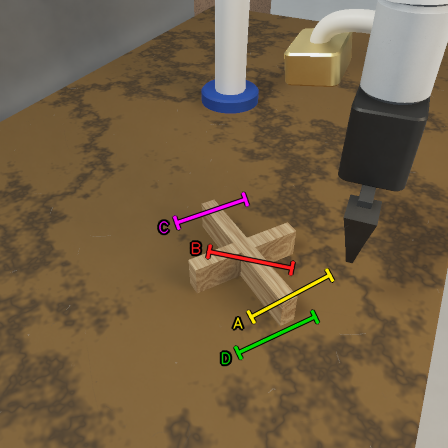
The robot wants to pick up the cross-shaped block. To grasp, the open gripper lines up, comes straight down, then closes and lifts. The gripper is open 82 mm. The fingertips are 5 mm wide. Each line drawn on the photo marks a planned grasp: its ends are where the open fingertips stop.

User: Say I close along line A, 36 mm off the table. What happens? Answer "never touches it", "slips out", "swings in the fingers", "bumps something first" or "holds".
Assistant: never touches it

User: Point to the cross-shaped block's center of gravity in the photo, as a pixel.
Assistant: [243, 256]
